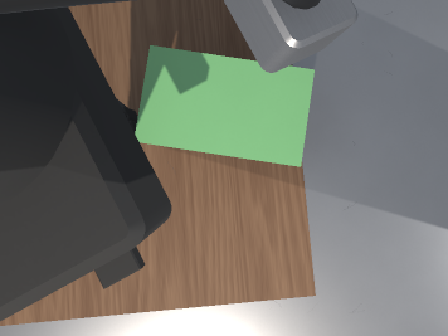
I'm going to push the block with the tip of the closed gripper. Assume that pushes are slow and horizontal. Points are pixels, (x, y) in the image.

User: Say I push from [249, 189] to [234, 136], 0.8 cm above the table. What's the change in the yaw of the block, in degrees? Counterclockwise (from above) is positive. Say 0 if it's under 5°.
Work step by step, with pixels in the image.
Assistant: In the image, it goes mostly up.
The center of mass is at [228, 110]. Projected to the push's height, it's at [229, 114].
The push's line passes through the center of mass.
Pushing up, through the center of mass, slides it with almost no turn.
Answer: 0
